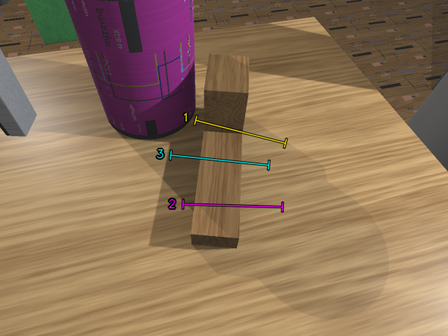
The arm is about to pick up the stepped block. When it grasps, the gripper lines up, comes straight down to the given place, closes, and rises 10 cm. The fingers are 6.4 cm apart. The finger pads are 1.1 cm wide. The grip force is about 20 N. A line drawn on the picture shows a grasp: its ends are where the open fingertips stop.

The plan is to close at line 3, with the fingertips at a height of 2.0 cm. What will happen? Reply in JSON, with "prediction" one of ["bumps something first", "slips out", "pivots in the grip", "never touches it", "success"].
{"prediction": "never touches it"}
